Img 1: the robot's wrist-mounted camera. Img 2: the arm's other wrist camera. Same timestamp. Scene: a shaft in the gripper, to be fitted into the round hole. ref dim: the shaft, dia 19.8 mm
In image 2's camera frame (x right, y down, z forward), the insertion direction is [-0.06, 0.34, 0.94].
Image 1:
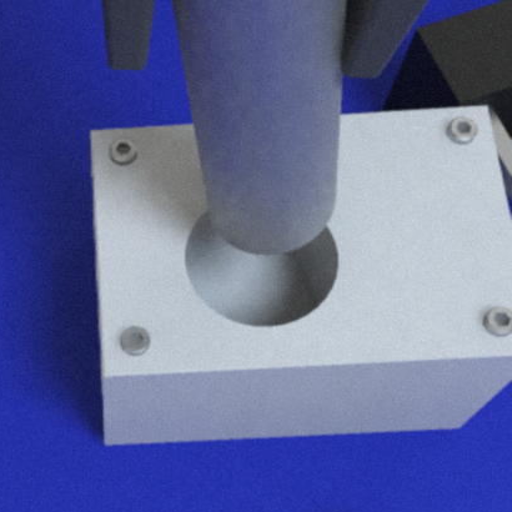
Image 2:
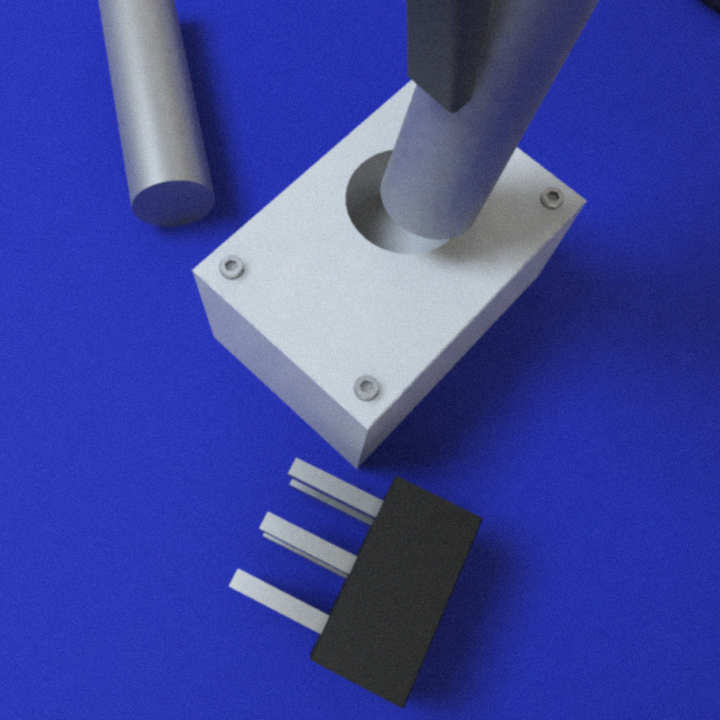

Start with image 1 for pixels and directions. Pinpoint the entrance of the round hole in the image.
[261, 257]

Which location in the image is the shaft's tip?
[271, 199]

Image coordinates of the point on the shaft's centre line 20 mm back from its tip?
[266, 119]

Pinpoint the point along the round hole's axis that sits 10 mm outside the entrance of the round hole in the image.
[271, 225]

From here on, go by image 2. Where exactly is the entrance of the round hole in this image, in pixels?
[405, 200]

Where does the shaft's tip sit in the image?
[429, 197]

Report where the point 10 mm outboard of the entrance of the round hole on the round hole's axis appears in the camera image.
[412, 172]

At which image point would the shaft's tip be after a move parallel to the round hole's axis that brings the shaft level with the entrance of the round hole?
[423, 219]

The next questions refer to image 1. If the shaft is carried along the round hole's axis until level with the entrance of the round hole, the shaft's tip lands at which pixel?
[263, 227]

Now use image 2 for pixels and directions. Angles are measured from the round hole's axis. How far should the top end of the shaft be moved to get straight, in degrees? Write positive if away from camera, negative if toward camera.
-9°

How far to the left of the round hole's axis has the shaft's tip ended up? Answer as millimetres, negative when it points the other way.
-4.5

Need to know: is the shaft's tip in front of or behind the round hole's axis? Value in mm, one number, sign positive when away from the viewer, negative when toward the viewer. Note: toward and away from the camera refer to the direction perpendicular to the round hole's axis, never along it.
-3.5

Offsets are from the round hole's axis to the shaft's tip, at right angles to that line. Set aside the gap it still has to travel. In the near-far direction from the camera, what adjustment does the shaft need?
Move it farther from the camera.

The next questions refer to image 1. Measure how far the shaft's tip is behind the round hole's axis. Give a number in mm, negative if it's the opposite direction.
+5.6

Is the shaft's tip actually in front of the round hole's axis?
no
